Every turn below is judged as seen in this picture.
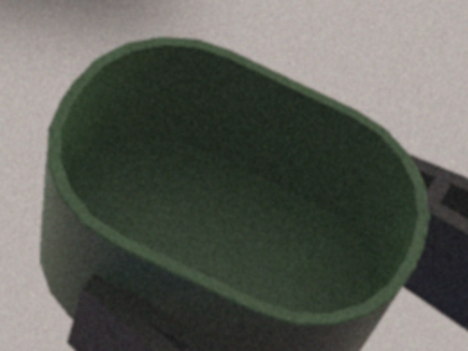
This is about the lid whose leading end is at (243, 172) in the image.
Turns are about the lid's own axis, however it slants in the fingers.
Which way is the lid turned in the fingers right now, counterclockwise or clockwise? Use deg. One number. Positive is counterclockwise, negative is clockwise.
7.7
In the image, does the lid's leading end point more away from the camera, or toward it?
toward
